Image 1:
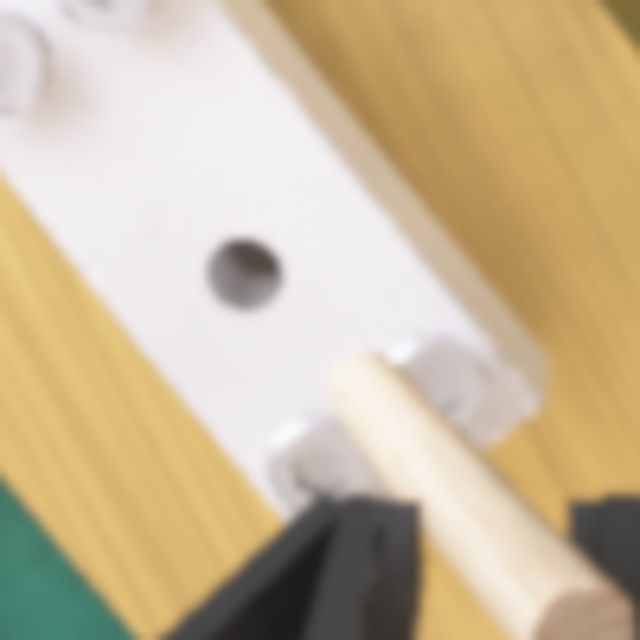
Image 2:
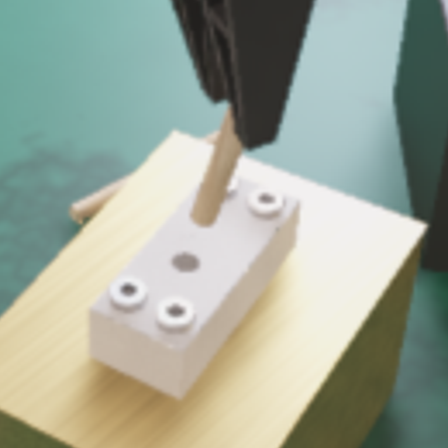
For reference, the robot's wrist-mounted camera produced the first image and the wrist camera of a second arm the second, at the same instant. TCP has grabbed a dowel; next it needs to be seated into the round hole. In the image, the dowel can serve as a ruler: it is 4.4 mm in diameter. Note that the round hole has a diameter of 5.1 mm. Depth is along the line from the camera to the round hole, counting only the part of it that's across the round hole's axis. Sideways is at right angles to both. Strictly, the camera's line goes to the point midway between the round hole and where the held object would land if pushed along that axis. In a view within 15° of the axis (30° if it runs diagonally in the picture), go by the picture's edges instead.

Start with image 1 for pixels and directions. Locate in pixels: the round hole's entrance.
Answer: [244, 274]

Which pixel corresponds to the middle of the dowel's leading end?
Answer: [365, 387]

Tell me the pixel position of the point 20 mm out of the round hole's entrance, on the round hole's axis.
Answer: [196, 359]

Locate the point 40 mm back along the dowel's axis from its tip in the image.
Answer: [537, 586]

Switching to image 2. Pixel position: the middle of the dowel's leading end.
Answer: [203, 217]

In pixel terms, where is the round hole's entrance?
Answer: [185, 262]

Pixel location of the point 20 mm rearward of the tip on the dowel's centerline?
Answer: [231, 140]

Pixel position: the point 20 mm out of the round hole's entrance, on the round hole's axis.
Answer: [189, 174]

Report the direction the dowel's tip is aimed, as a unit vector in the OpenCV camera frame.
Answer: [-0.09, 0.63, 0.77]

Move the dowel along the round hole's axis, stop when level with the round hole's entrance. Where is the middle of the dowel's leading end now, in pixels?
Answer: [198, 301]

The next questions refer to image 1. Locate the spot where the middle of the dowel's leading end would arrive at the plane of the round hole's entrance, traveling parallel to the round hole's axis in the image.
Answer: [391, 303]

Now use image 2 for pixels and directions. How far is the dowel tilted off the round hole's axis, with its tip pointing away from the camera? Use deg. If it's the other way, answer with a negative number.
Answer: 12

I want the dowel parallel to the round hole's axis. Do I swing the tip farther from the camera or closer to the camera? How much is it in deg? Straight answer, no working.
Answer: Closer, 12 deg

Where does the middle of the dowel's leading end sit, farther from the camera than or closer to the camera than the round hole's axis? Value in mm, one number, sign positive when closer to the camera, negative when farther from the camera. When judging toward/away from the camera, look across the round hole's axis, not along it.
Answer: 9

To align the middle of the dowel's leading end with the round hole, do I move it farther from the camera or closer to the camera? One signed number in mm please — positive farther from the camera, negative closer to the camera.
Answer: 9

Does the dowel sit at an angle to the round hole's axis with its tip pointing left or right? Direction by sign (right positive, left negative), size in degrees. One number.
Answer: -10

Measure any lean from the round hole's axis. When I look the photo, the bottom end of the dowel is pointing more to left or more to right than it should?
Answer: left
